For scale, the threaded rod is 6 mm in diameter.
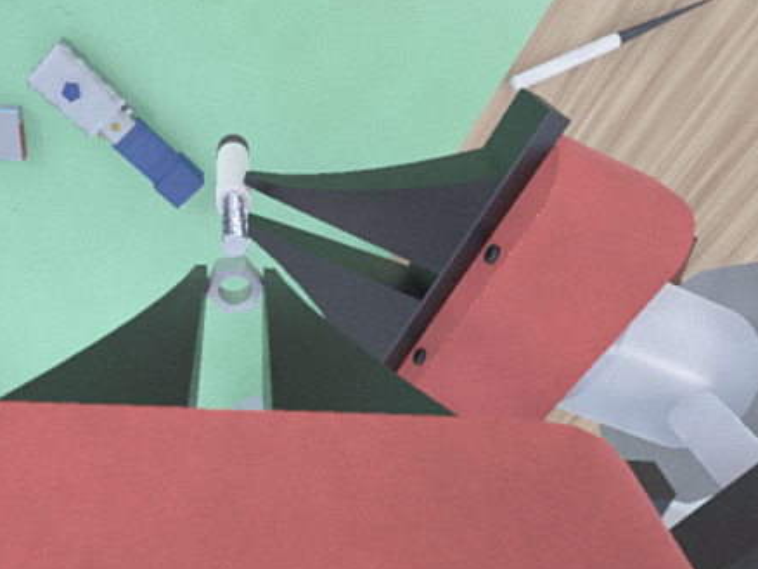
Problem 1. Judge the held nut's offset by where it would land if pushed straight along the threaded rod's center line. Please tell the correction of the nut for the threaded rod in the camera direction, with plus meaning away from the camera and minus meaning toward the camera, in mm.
+2.5 mm
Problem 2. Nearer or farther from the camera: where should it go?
farther
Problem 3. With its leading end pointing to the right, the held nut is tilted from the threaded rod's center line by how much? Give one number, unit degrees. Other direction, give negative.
-2
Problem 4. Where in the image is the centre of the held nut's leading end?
(233, 277)
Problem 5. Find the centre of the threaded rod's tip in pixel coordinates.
(235, 246)
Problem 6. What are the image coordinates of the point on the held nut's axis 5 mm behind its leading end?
(235, 290)
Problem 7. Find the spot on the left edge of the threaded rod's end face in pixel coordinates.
(222, 246)
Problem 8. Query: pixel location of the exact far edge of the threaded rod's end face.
(235, 257)
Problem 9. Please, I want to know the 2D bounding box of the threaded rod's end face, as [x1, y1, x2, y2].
[222, 235, 248, 257]
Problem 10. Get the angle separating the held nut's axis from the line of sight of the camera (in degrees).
31
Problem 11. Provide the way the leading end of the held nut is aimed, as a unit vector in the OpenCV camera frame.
[-0.08, -0.57, 0.82]
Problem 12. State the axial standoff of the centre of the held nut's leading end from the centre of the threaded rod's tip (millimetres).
17.3
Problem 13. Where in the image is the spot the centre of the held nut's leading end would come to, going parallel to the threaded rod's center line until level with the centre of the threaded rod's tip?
(233, 236)
